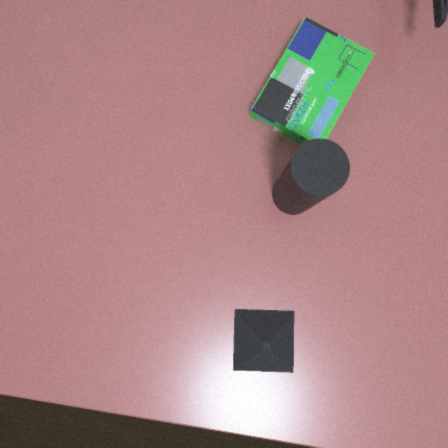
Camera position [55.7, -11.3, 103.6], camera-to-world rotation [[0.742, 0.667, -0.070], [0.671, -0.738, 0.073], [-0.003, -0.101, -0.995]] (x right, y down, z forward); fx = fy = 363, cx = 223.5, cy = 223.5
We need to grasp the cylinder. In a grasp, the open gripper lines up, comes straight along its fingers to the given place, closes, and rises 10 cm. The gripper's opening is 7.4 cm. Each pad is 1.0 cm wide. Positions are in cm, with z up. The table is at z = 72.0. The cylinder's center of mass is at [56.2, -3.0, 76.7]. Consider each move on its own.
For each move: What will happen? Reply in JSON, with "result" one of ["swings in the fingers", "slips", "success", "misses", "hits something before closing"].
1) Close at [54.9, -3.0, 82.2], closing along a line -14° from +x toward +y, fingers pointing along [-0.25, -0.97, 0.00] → {"result": "misses"}
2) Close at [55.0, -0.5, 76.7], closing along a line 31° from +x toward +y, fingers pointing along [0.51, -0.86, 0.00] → {"result": "misses"}
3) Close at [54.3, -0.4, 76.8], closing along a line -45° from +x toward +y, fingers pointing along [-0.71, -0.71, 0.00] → {"result": "hits something before closing"}
